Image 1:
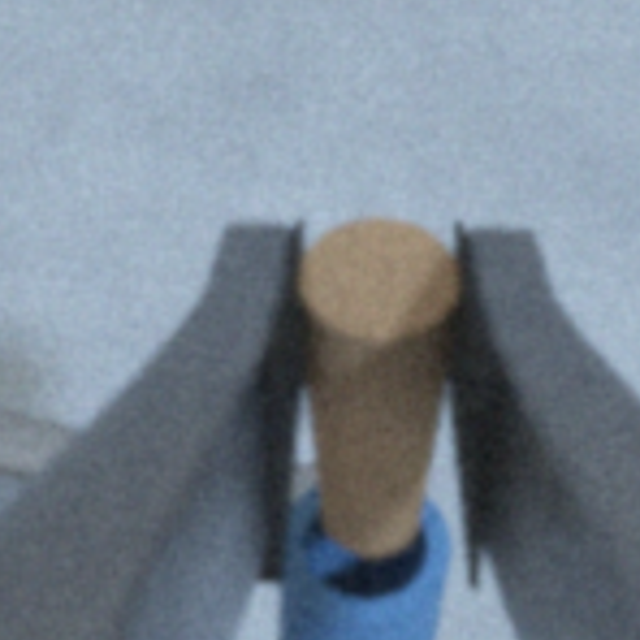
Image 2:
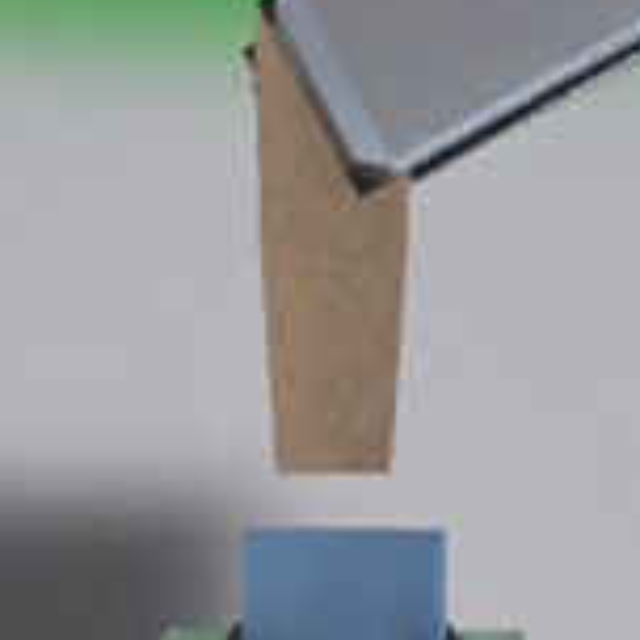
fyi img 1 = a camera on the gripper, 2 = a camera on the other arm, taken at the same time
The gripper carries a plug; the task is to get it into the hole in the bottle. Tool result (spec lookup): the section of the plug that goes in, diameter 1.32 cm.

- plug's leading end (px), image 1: (371, 512)
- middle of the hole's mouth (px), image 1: (365, 543)
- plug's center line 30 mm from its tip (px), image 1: (377, 339)
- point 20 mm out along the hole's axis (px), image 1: (376, 440)
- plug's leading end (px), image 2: (333, 473)
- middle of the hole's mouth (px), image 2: (343, 529)
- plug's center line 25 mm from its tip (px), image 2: (333, 187)
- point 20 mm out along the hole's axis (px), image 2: (343, 304)
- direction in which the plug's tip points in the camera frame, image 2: [0.00, 0.99, 0.16]
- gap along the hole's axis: 5.0 mm
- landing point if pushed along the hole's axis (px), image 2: (333, 529)
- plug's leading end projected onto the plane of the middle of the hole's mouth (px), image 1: (369, 536)
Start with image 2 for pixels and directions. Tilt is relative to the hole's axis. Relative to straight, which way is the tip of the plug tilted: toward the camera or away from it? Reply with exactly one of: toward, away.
away
